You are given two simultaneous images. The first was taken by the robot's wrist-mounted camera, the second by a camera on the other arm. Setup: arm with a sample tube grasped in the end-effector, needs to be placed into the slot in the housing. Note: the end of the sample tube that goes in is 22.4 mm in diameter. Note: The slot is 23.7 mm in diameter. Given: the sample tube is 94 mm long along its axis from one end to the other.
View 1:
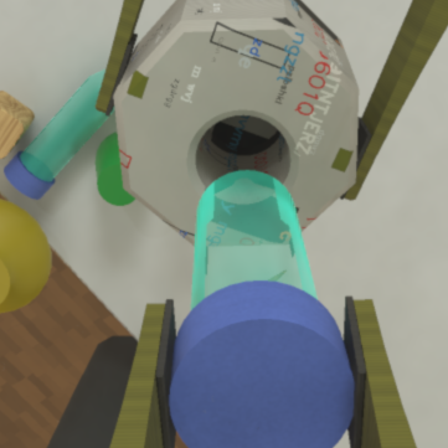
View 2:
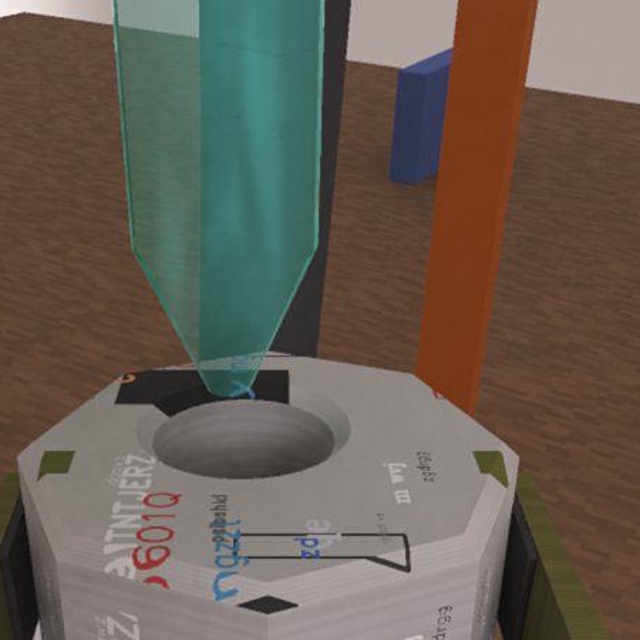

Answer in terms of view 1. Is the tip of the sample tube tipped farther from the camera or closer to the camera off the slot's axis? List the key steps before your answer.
Tip at (243, 188)
50 mm back along its center line: (251, 274)
If it were straight, that would be at (242, 294)
The difference has a component of 19.6 px closer to the camera
At about 4.49 px/mm, that's 19.6 / 4.49 = 4.4 mm
Its rear end leans asin(4.4 / 50) = 5° that way, so its tip points farther from the camera
So: farther

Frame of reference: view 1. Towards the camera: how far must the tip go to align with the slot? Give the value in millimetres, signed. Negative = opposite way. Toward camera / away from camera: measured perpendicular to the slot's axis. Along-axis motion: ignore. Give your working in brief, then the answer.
View 1: tip at (243, 188), slot at (242, 163)
View 2: tip at (228, 386), slot at (243, 425)
Let g be the gap along the axis, d the offset away from view 1's camera, and s the offset to the right in view 1
s ≈ 0.3 mm
In view 1 it looks 6.0 mm out along the axis: 0.38 g + 0.92 d = 6.0
In view 2 it looks 5.2 mm out along the axis: 0.89 g + 0.43 d - 0.14 s = 5.2
Solving: g = 3.4 mm, d = 5.1 mm
So: 5.1

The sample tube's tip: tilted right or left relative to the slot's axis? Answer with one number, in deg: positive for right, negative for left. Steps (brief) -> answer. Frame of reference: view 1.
Tip at (243, 188)
50 mm back along its center line: (251, 274)
If it were straight, that would be at (242, 294)
The difference has a component of 8.7 px right
At about 5.2 px/mm, that's 8.7 / 5.2 = 1.7 mm
Its rear end leans asin(1.7 / 50) = 2° that way, so its tip points left
So: -2

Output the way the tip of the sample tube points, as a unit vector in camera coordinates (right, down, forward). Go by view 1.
[-0.02, -0.41, 0.91]

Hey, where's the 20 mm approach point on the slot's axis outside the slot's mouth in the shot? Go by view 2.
(241, 276)

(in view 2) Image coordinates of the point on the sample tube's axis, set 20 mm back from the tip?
(225, 242)

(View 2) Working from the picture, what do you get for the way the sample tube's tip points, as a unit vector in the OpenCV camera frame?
[0.00, 0.84, 0.54]

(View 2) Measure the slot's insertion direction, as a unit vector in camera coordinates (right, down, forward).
[0.00, 0.89, 0.46]

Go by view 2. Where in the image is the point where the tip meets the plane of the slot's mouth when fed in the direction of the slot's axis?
(229, 409)

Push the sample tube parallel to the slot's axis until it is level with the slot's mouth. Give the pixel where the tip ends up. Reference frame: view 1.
(243, 183)

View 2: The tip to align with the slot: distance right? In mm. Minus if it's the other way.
1.8

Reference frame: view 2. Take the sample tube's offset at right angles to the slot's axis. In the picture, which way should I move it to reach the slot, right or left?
right
